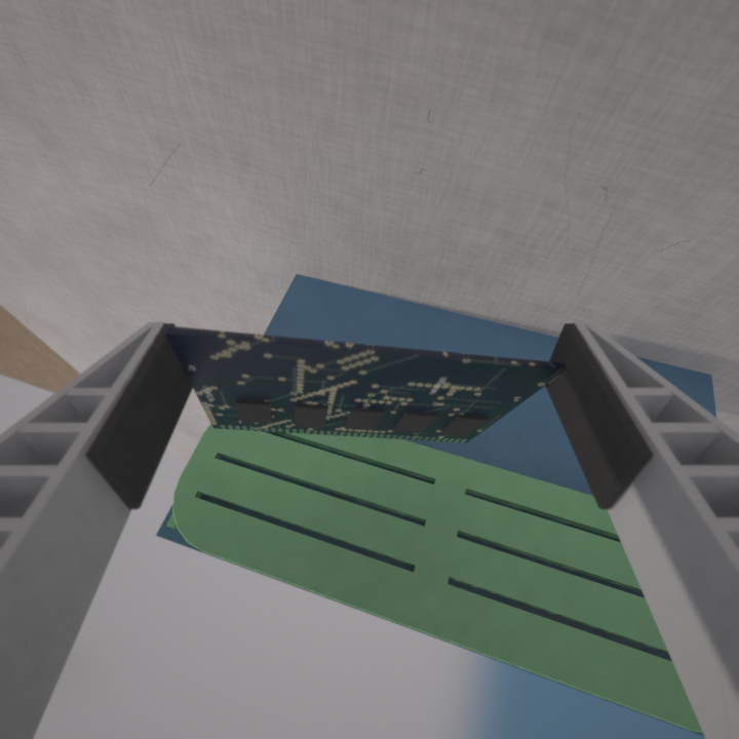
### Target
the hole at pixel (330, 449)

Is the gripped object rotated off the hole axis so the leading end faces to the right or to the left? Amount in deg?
left, 9°
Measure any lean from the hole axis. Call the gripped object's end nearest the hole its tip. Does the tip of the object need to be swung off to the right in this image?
Yes.
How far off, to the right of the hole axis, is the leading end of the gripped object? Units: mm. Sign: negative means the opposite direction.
+6.1
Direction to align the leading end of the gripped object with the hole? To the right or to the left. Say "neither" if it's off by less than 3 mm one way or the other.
left
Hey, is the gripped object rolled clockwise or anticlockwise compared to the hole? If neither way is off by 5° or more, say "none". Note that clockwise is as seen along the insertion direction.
anticlockwise
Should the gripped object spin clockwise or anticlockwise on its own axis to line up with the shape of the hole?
clockwise
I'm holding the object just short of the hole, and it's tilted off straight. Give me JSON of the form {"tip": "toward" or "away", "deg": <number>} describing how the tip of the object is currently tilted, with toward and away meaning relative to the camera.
{"tip": "away", "deg": 5}
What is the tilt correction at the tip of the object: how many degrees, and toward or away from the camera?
5° toward the camera
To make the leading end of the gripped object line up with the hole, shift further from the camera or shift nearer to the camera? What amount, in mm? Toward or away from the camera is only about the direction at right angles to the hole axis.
further, 5.2 mm
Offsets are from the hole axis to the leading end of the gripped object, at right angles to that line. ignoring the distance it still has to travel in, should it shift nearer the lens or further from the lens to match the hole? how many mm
further from the lens, 5.2 mm
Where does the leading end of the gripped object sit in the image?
(346, 433)
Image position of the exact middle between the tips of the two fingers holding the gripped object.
(369, 351)
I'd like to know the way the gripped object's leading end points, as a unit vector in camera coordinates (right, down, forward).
[-0.17, 0.44, 0.88]
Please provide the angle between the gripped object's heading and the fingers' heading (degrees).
70°
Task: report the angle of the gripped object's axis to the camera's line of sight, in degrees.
19°
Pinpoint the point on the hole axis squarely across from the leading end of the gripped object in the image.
(323, 422)
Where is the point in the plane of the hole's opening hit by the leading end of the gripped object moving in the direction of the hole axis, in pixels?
(350, 459)
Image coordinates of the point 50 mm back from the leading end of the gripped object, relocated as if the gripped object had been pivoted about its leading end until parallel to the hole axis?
(334, 342)
